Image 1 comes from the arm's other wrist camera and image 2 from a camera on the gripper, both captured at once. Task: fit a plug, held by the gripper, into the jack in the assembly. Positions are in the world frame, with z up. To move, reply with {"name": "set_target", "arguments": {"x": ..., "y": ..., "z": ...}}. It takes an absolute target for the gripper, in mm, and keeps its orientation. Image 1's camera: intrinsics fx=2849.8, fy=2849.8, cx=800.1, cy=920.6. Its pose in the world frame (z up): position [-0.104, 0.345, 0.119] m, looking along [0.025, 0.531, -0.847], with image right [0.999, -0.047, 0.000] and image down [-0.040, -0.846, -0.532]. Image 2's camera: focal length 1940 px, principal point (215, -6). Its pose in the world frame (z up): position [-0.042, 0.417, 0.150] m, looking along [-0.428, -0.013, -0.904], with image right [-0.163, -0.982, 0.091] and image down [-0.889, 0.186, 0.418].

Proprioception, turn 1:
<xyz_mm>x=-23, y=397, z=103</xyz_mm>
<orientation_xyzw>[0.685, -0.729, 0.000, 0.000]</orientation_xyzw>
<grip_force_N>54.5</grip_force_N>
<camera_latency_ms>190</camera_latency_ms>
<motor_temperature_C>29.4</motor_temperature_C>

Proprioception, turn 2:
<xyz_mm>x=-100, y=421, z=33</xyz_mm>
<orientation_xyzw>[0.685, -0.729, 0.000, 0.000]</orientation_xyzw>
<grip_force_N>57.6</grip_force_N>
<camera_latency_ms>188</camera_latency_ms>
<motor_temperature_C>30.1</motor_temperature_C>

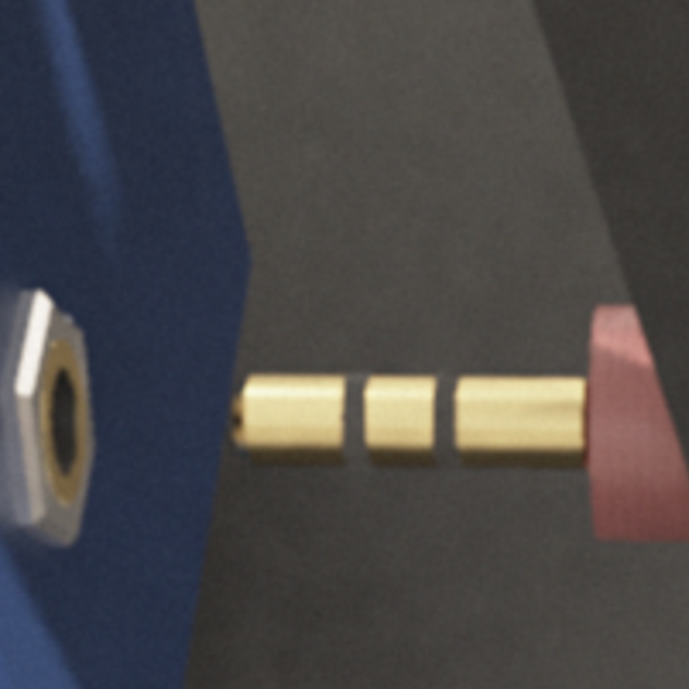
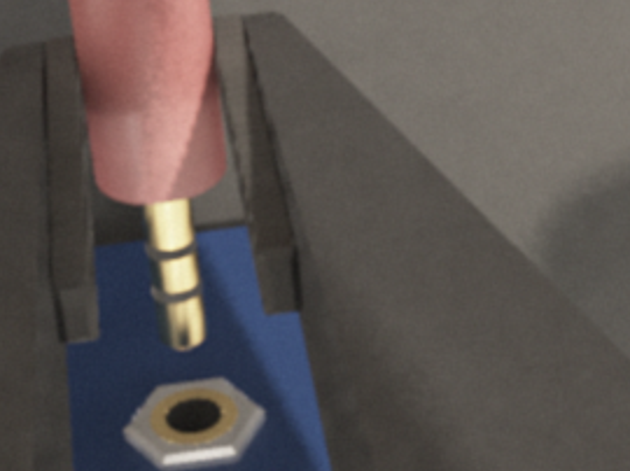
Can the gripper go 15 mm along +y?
{"name": "set_target", "arguments": {"x": -100, "y": 436, "z": 33}}
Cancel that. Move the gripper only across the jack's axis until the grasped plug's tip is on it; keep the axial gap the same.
{"name": "set_target", "arguments": {"x": -100, "y": 421, "z": 33}}
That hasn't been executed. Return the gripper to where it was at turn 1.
{"name": "set_target", "arguments": {"x": -23, "y": 397, "z": 103}}
